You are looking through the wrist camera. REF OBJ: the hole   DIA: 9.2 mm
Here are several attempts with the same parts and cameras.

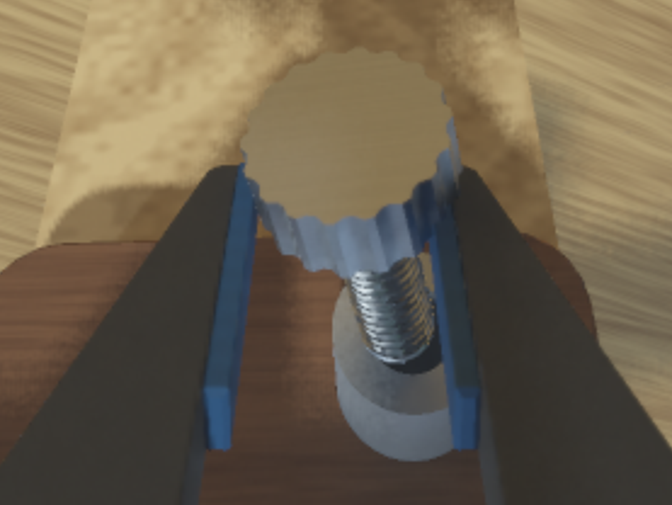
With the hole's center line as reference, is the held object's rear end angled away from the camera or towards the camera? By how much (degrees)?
away, 6 degrees

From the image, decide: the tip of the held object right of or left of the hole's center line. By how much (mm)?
left, 1.3 mm

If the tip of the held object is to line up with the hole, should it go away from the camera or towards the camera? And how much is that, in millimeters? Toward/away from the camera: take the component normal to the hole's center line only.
away, 0.4 mm
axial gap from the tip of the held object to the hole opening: 0.8 mm

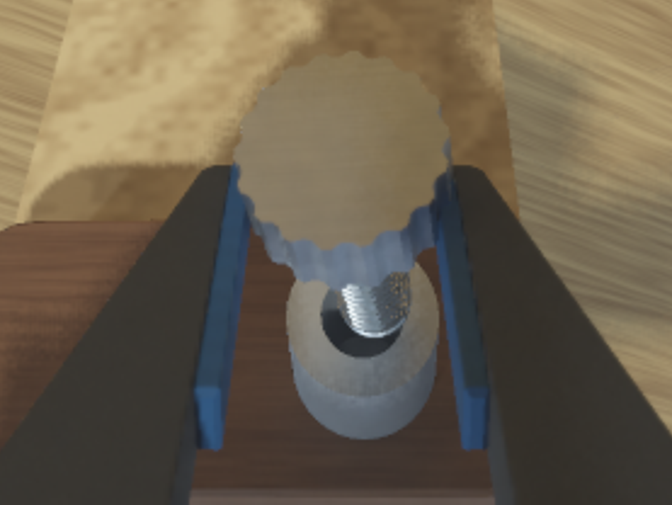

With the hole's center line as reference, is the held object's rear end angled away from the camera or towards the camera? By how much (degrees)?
0 degrees

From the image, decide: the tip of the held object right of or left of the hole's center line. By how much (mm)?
right, 1.5 mm

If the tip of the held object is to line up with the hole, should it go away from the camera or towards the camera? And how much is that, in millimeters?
away, 0.1 mm
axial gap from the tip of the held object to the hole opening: 3.2 mm

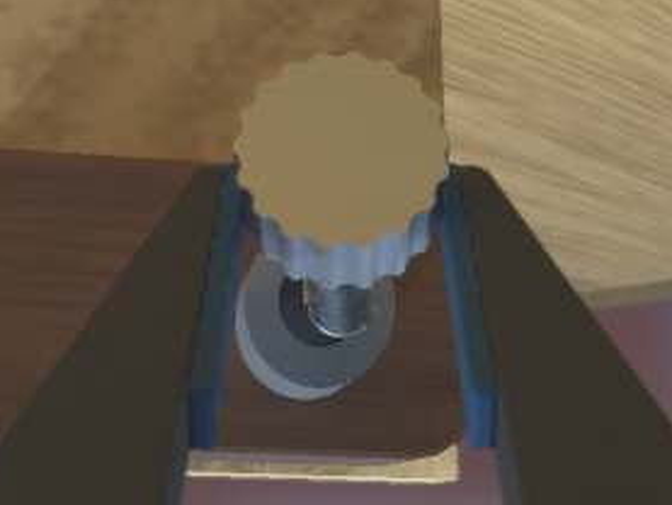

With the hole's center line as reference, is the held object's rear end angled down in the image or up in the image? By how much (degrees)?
up, 15 degrees

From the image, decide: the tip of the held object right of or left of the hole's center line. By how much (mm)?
right, 2.1 mm

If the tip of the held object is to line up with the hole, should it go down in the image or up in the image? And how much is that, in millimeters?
up, 0.3 mm

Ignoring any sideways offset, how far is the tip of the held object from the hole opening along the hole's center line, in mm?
Can't tell exactly from nearly end-on: about 0 to 7 mm. A look from the side would help.

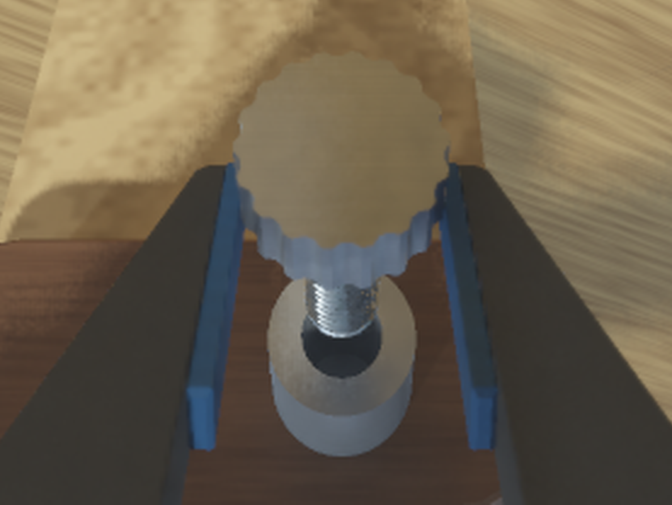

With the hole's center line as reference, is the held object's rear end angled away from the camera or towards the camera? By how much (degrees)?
0 degrees

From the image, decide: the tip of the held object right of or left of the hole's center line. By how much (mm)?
0.0 mm

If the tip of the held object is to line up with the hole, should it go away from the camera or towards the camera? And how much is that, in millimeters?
0.0 mm
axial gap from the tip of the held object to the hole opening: 8.3 mm
